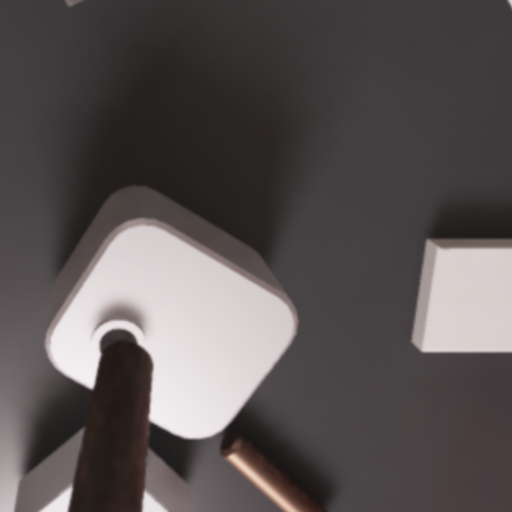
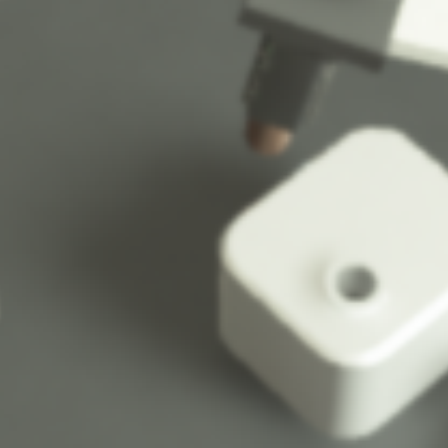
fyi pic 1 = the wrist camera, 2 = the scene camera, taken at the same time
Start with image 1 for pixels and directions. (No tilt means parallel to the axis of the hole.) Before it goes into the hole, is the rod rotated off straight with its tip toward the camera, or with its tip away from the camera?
It's rotated with its tip toward the camera.
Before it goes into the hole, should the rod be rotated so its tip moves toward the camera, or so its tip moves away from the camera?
It should be rotated so its tip moves away from the camera.
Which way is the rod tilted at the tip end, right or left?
Right
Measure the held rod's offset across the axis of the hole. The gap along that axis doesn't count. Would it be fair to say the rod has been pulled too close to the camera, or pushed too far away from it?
pulled
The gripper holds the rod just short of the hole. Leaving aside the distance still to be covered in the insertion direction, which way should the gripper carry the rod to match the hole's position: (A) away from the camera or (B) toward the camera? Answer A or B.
A
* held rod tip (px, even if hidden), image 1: [126, 360]
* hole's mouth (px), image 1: [118, 346]
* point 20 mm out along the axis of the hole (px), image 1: [121, 393]
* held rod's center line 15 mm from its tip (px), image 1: [117, 422]
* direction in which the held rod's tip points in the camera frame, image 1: [0.12, -0.37, 0.92]
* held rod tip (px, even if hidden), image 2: [266, 137]
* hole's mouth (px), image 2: [355, 282]
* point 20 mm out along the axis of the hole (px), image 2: [361, 228]
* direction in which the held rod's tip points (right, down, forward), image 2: [-0.04, 0.48, 0.88]
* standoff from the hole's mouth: 43 mm
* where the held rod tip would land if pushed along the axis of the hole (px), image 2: [259, 259]
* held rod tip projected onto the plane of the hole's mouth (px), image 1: [118, 263]
